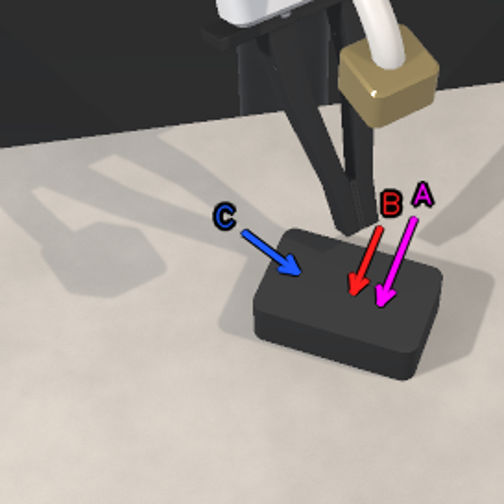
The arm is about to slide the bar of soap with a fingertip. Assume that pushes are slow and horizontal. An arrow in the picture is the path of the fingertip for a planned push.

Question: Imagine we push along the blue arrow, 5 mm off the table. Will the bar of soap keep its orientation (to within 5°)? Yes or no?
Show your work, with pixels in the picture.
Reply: The push goes from (244, 233) to (296, 272).
In the picture, it goes mostly right.
The center of mass is at (347, 303). Projected to the push's height, it's at (347, 311).
The push's line passes through the center of mass.
Pushing right, through the center of mass, slides it with almost no turn.
Answer: Yes
